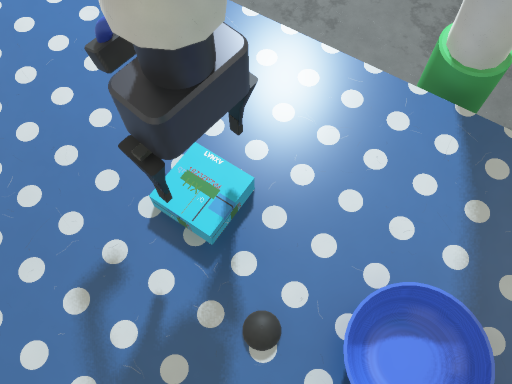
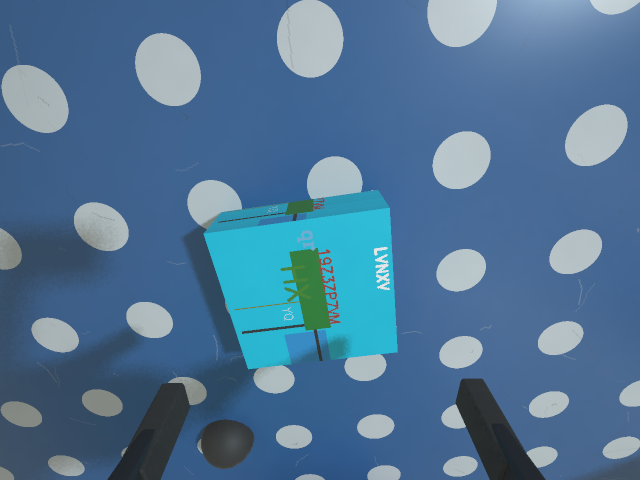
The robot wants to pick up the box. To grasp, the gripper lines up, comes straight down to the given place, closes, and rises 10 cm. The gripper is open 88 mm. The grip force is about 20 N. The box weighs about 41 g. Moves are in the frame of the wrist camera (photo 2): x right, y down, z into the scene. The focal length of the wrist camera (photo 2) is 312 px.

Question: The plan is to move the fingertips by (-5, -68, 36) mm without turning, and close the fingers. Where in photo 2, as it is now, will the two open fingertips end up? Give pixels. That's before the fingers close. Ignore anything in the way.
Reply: (212, 200) and (410, 197)

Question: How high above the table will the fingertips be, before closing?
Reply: 14 mm

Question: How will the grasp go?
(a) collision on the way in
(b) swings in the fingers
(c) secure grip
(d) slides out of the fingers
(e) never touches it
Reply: d

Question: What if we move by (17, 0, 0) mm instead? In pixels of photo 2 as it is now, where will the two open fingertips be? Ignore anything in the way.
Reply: (238, 395) and (508, 391)

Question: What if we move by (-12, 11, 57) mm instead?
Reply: (210, 361) and (383, 358)

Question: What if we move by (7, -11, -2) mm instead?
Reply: (207, 364) and (482, 360)

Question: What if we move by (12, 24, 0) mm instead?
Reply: (224, 468) and (494, 464)

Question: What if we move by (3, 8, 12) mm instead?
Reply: (211, 399) and (451, 395)

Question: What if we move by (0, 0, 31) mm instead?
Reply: (218, 359) and (425, 355)
